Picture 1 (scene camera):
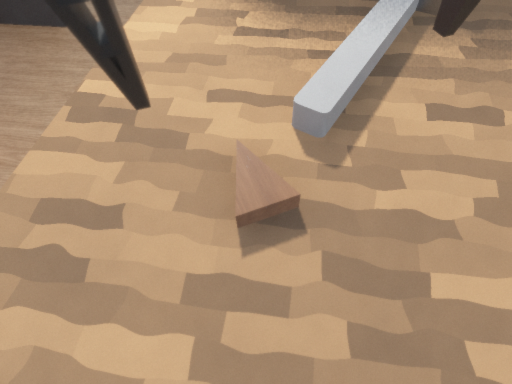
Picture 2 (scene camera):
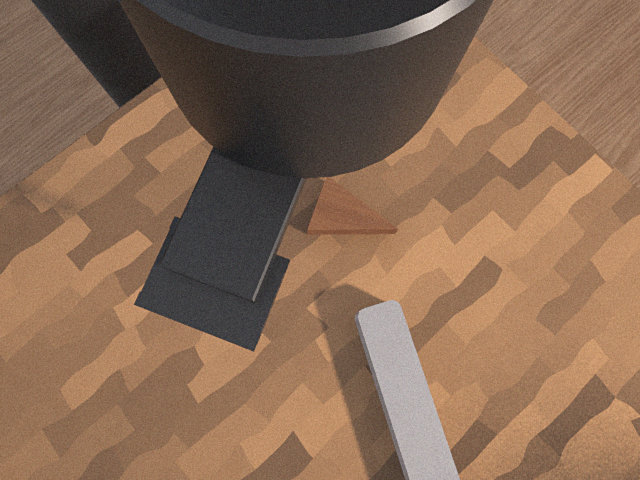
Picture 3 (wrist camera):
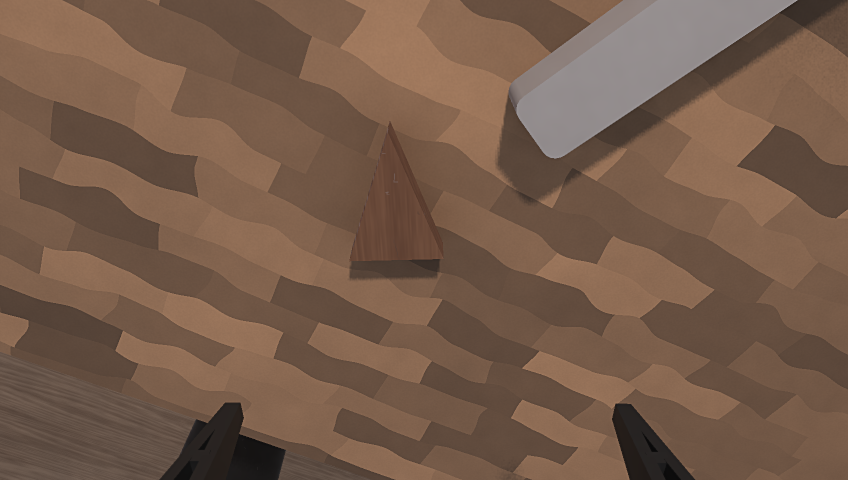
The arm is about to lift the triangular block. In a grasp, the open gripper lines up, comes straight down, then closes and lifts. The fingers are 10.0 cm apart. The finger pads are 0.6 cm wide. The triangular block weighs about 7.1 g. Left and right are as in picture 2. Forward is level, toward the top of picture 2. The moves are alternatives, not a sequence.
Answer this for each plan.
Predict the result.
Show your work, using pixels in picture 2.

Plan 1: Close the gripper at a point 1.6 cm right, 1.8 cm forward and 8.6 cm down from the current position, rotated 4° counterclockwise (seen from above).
Open fingertips: (311, 272) and (357, 125)
Their height above the table: 0.4 cm
Way in: clear.
The fingers overlap it by 0.9 cm from their tips.
Width at the pads: 3.4 cm
Once gripped, the pads press on it about 20° from head-on.
Weight: about 7.1 g
Center of mass: (343, 213), 0.8 cm horizontally from the middle of where it's gripped
The pads can hold that.
Answer: It's held firmly, and lifts cleanly.

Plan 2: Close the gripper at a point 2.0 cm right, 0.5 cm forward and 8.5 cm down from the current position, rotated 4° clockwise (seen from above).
Open fingertips: (308, 289) and (374, 146)
Their height above the table: 0.5 cm
Way in: clear.
The fingers overlap it by 0.8 cm from their tips.
Width at the pads: 2.7 cm
Once gripped, the pads press on it about 20° from head-on.
Weight: about 7.1 g
Center of mass: (343, 213), 0.1 cm horizontally from the middle of where it's gripped
The pads can hold that.
Answer: It's held firmly, and lifts cleanly.

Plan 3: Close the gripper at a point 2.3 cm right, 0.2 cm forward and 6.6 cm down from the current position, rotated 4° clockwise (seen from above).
Open fingertips: (313, 291) and (382, 138)
Their height above the table: 2.4 cm
Way in: clear.
Between the pads: nothing. They close 1.1 cm short of it.
Answer: The fingers miss it, and close on air.
